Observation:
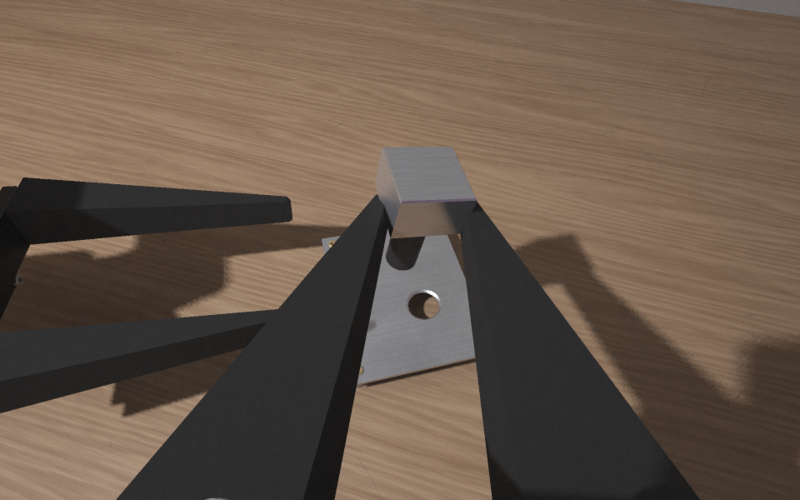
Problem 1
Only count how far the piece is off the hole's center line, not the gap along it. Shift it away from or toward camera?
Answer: Away
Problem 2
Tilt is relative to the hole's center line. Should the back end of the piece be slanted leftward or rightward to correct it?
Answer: It should be slanted leftward.
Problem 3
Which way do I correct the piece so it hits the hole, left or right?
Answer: right
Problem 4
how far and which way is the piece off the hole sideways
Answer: 11.3 mm left
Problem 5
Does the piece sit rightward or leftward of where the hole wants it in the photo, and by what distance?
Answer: Leftward, 11.3 mm
